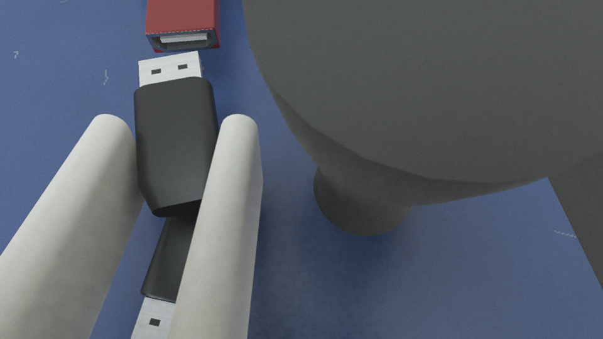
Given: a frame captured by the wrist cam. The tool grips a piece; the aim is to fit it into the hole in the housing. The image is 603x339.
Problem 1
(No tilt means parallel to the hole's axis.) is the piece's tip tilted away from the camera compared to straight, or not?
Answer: yes
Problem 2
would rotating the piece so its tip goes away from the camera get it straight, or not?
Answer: no
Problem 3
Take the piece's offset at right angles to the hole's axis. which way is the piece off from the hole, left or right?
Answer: left
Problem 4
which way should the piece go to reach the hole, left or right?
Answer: right
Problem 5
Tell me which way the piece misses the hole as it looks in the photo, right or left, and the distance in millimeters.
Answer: Left, 3 millimeters
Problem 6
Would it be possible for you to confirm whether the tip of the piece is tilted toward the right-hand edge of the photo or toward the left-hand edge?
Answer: It is tilted toward the left-hand edge.
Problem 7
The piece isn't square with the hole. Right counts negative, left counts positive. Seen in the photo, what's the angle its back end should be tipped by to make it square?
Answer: 6°
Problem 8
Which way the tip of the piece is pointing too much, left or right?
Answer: It points too much to the left.
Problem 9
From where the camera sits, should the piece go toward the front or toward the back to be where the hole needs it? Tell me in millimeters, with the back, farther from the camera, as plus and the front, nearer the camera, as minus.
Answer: -1 mm
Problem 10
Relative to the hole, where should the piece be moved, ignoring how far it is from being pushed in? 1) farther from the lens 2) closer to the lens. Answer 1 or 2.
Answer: 2
